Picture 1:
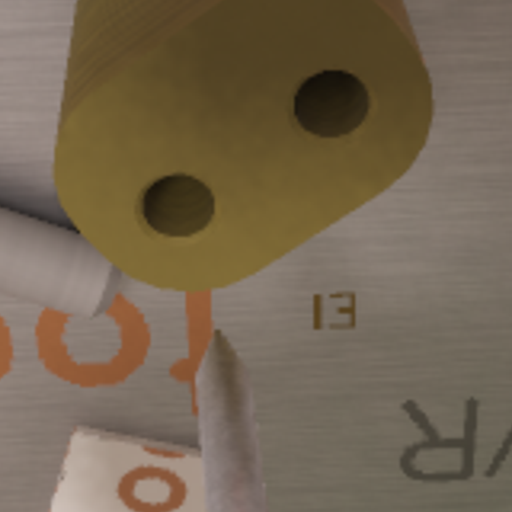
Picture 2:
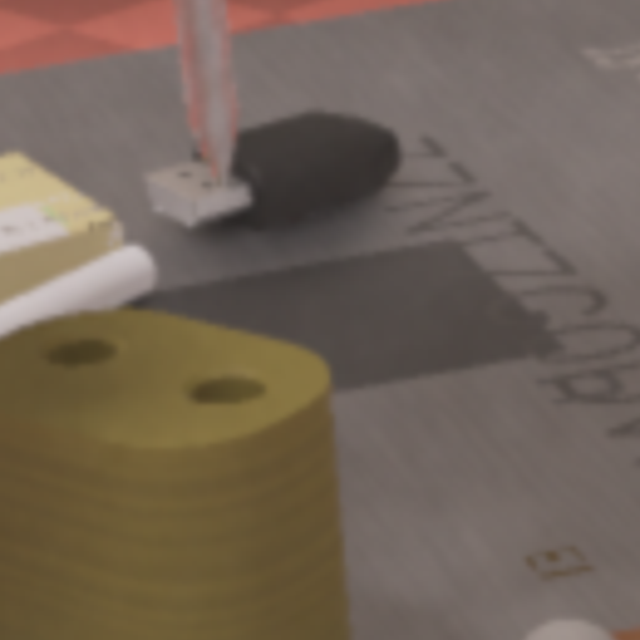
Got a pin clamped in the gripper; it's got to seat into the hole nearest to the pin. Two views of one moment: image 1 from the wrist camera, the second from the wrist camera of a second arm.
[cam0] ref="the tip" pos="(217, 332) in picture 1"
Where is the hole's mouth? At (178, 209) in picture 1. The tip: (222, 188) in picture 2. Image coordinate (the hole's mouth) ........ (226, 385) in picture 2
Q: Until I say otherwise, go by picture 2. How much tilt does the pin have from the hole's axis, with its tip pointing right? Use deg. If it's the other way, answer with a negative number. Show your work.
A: Tip at (222, 188)
10 mm back along its center line: (209, 88)
If it were straight, that would be at (212, 88)
The difference has a component of 3.0 px left
At about 10.73 px/mm, that's 3.0 / 10.73 = 0.3 mm
Its tail end leans asin(0.3 / 10) = 2° that way, so its tip points right
Answer: 2

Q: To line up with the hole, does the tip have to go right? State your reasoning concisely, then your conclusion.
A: Tip at (222, 188), hole at (226, 385)
Gap along the axis ≈ 18.7 mm
Pushed straight in, it lands at (239, 369)
Its miss has a component of 13.8 px right
Scale that way ≈ 10.44 px/mm
Offset = 13.8 / 10.44 = 1.3 mm
Answer: No

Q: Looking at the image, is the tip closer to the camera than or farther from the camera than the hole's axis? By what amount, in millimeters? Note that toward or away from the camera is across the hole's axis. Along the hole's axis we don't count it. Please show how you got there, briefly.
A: Picture 2: tip at (222, 188), hole at (226, 385)
Picture 1: tip at (217, 332), hole at (178, 209)
Let g be the gap along the axis, d the offset away from picture 2's camera, and s the offset to the right in picture 2
s ≈ 1.3 mm
In picture 2 it looks 18.7 mm out along the axis: 0.92 g + 0.4 d = 18.7
In picture 1 it looks 3.5 mm across the axis (right is positive): 0.98 d - 0.18 s = 3.5
Solving: g = 18.7 mm, d = 3.8 mm
Answer: Farther, 3.8 mm

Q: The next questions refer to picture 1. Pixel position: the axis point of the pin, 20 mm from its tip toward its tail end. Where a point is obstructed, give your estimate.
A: (233, 474)

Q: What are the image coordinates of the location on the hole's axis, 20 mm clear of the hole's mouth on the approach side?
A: (179, 323)

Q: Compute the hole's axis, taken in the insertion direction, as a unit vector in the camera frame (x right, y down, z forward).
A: [-0.03, -0.53, 0.85]

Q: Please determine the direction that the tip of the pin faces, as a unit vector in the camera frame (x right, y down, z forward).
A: [-0.07, -0.51, 0.86]

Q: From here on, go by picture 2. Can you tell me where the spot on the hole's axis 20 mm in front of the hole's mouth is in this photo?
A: (208, 190)

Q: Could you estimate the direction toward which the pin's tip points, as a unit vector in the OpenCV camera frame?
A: [0.16, 0.93, 0.33]

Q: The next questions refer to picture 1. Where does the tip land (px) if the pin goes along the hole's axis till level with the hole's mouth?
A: (213, 226)
